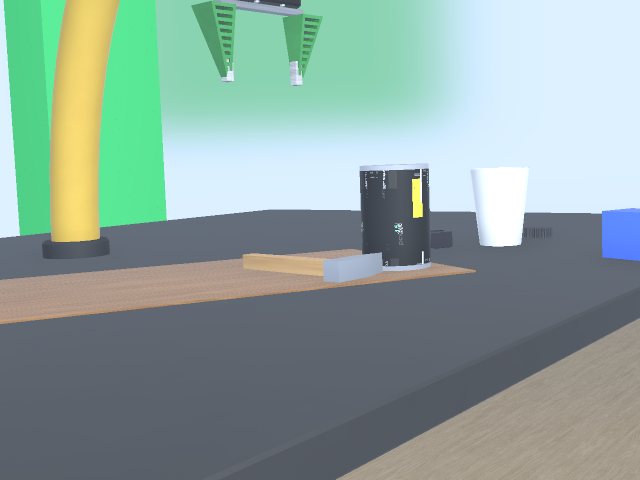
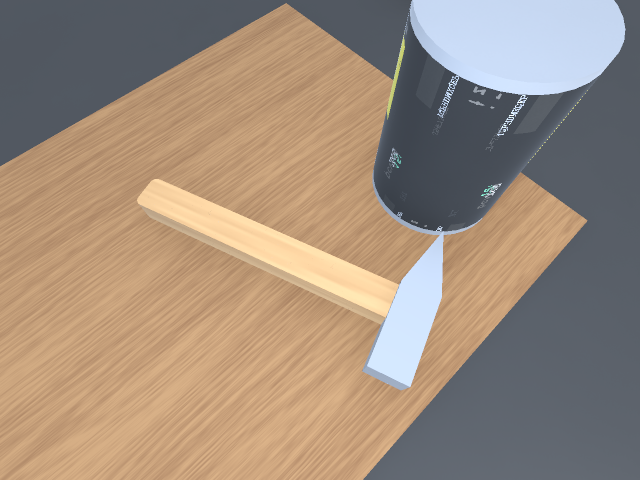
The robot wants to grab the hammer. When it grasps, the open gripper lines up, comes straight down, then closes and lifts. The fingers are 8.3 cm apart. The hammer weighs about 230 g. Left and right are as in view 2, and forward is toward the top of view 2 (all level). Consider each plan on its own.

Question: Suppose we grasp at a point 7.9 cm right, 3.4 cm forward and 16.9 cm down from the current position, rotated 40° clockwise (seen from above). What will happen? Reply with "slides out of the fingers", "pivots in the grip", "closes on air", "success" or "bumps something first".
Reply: closes on air

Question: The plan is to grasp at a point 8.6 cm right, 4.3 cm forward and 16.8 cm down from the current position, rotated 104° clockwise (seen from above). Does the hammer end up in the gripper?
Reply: No.

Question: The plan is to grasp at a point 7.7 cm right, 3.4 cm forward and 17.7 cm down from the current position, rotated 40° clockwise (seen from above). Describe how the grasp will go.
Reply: It's held firmly, and lifts cleanly.

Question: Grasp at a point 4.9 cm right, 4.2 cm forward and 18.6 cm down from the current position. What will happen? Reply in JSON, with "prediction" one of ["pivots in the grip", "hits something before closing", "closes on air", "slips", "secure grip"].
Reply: {"prediction": "hits something before closing"}

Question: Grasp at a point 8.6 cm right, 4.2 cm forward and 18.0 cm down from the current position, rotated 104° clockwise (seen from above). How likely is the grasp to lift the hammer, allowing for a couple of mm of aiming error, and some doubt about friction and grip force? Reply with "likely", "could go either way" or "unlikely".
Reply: likely

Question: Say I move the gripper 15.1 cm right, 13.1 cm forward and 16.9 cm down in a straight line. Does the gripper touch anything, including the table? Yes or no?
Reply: Yes

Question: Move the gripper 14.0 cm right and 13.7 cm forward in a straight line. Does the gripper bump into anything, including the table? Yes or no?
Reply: No

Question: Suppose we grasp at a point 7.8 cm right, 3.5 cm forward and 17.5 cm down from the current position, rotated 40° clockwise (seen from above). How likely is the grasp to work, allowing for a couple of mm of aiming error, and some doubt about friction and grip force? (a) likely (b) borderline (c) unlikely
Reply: b
